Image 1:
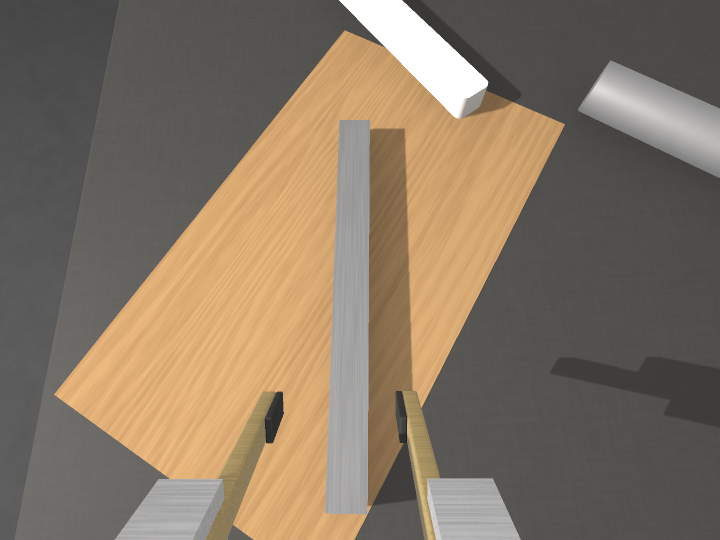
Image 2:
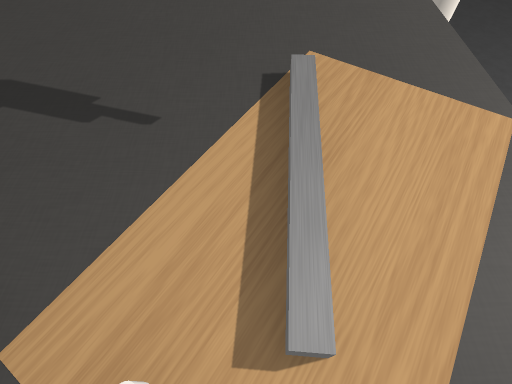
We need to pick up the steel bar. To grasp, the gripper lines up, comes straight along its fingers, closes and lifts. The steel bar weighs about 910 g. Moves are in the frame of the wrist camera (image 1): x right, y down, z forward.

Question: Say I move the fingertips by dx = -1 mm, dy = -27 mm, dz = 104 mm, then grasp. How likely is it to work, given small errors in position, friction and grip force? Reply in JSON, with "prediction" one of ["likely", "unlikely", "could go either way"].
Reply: {"prediction": "could go either way"}

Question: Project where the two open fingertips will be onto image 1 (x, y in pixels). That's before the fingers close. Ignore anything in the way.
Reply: (312, 306) and (379, 306)

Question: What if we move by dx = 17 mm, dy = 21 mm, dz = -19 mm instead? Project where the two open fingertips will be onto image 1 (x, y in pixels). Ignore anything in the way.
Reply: (324, 483) and (451, 482)

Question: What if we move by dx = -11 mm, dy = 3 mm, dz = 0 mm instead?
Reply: (253, 410) and (365, 410)

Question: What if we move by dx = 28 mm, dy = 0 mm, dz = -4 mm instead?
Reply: (355, 406) and (470, 405)

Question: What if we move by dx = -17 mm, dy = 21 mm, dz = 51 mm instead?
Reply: (269, 410) and (353, 410)

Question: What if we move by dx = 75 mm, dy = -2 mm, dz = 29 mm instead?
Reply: (460, 375) and (554, 375)

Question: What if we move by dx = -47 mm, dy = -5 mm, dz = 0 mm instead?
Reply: (160, 390) and (271, 389)

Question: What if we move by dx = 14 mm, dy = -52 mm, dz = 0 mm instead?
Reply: (320, 266) and (432, 265)

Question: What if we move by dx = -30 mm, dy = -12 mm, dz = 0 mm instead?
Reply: (205, 372) and (317, 371)
